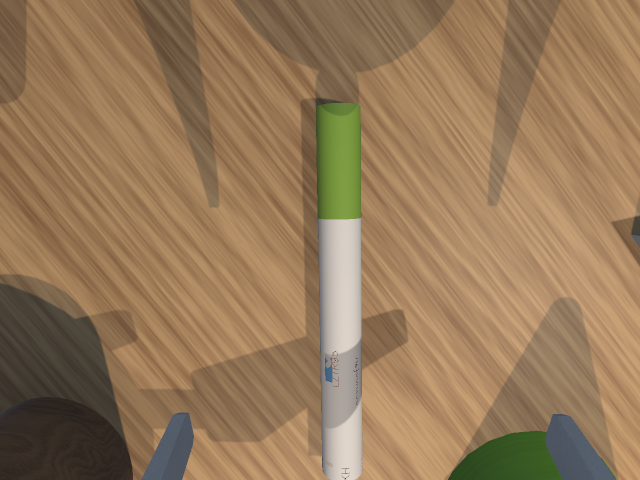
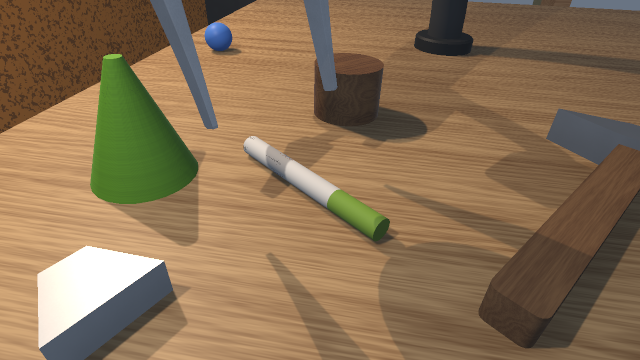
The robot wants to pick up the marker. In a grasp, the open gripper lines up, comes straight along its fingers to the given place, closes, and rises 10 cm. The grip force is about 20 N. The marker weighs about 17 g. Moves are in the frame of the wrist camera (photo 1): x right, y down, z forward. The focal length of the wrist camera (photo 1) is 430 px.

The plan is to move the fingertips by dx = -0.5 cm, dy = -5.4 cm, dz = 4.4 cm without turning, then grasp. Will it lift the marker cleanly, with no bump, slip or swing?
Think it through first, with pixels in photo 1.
Open fingertips: [213, 229] and [471, 228]
Their height above the table: 1.0 cm
Way in: clear.
The fingers overlap it by 0.9 cm from their tips.
Width at the pads: 1.5 cm
Once gripped, the pads press on it about 5° from head-on.
Weight: about 17 g
Center of mass: [340, 296]
The pads can hold that.
Answer: Yes
